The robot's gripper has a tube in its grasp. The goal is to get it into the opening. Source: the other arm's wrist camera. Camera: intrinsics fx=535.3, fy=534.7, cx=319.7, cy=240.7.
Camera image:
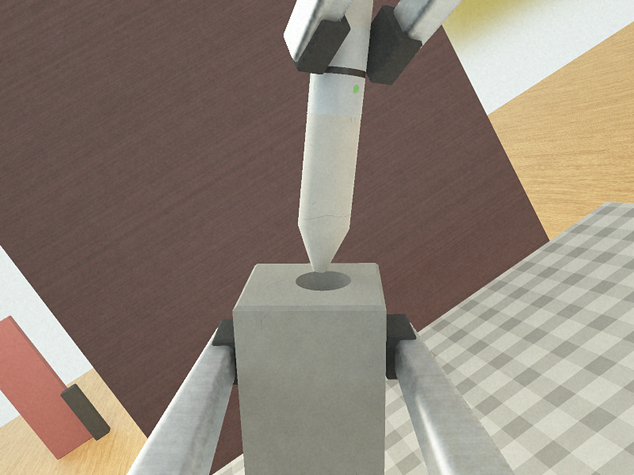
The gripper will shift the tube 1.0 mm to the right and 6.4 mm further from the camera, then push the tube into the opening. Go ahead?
No. That move goes the wrong way. Tilt the tube's tail end 7° to the left and 4° nearer to the camera, pivoting on its tip. Move the tube 1.0 mm to the right and 6.4 mm nearer to the camera. Then slide it straight in.
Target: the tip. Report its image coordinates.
(319, 270)
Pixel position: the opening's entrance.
(323, 280)
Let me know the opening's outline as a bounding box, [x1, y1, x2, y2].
[295, 270, 351, 290]
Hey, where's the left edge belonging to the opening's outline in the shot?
(295, 281)
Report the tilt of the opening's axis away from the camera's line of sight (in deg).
69°
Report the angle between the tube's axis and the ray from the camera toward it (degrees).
75°
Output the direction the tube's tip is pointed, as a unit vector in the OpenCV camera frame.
[-0.09, 0.97, 0.21]
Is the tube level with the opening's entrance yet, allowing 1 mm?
yes
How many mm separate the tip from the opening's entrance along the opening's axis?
0.4 mm
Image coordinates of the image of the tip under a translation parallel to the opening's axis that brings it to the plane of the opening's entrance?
(319, 272)
